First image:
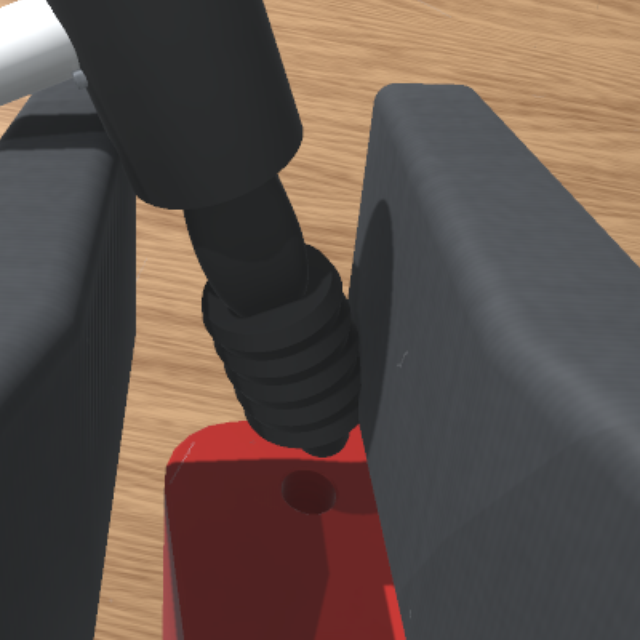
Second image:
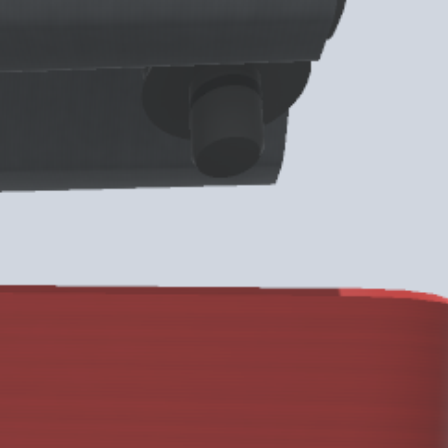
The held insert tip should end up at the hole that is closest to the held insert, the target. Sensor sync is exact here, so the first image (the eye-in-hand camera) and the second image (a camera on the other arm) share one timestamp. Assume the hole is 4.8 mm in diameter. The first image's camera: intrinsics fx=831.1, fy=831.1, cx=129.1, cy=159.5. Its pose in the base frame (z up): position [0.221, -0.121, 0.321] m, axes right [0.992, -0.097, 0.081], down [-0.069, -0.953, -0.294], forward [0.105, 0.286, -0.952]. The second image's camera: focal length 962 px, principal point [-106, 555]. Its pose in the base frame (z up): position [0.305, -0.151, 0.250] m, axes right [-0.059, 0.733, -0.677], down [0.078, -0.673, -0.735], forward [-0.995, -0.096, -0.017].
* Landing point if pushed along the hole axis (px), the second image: [218, 321]
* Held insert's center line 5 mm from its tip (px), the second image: [224, 91]
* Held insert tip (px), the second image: [227, 157]
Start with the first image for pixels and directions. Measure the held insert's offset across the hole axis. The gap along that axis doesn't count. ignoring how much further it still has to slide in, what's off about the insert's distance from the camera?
it's too close
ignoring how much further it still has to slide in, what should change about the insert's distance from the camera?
make it farther
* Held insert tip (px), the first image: [324, 437]
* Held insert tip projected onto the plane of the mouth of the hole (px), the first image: [312, 521]
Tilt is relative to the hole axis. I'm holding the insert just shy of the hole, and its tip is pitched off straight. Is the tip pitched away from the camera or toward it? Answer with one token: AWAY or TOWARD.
AWAY
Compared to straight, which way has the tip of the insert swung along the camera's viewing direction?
Away from the camera
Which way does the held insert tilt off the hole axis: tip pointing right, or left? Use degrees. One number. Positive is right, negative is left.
18.7
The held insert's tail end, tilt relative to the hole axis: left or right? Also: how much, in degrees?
Left, 18.7°
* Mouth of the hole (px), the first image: [308, 489]
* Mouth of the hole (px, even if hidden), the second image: [274, 321]
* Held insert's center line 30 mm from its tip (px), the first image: [205, 130]
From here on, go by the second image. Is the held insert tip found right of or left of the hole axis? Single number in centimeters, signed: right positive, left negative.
-0.33
